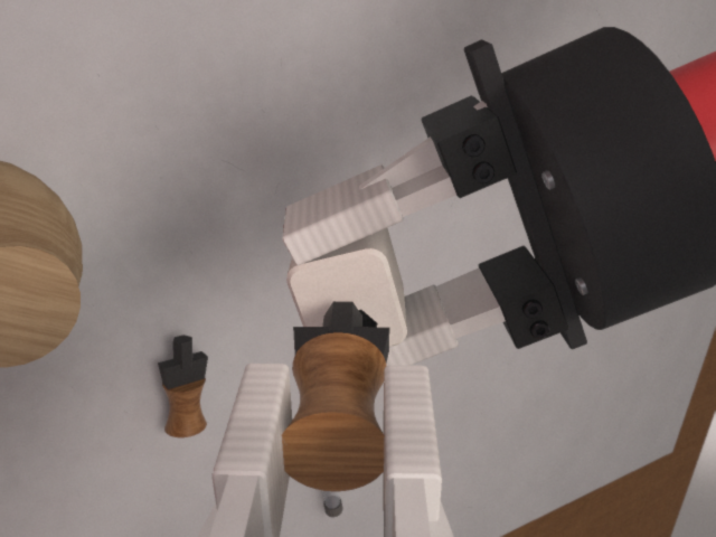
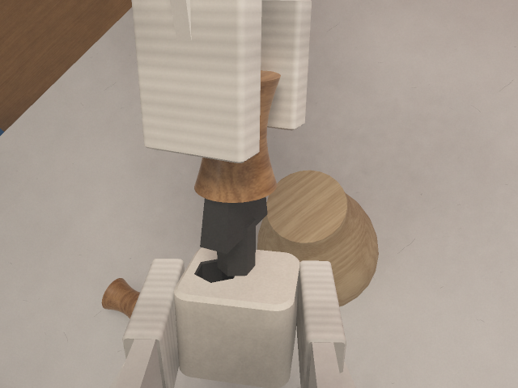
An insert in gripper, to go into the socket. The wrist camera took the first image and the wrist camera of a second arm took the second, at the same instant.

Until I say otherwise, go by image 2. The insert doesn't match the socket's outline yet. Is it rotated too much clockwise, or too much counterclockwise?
It's rotated too much clockwise.
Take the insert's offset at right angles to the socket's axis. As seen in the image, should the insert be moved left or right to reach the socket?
Left
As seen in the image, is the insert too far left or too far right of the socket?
Too far right
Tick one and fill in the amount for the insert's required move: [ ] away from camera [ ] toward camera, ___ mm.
Toward camera, 0.8 mm
